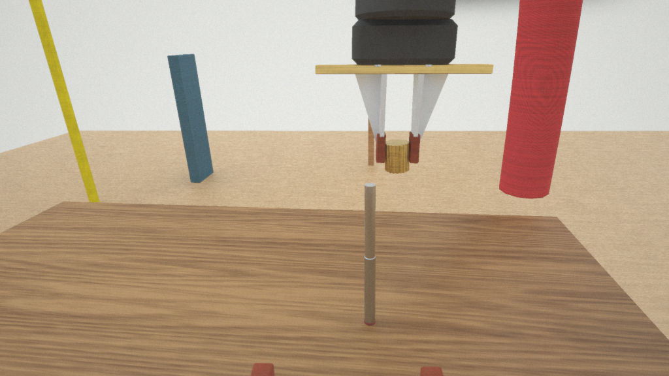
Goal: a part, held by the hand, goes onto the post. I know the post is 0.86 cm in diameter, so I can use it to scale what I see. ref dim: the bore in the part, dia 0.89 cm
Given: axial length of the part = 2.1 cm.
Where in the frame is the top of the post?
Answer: (370, 184)
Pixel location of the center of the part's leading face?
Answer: (397, 169)
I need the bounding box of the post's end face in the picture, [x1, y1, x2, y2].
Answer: [364, 182, 375, 186]
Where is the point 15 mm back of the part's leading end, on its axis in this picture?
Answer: (396, 150)
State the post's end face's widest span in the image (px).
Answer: 11
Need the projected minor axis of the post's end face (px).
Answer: 4
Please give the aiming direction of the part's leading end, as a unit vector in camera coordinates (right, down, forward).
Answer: [0.07, 0.93, 0.37]
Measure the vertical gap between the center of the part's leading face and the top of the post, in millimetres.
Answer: 11.3
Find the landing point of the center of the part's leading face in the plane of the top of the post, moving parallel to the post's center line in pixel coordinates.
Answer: (396, 183)
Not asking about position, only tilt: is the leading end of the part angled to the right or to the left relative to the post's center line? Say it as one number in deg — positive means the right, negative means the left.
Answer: 2
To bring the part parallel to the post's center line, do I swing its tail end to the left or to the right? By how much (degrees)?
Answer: 2 degrees right
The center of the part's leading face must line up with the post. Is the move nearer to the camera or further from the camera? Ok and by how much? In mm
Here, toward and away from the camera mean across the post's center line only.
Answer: 3.7 mm nearer
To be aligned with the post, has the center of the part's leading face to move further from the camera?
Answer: No
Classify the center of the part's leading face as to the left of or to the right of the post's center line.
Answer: Right
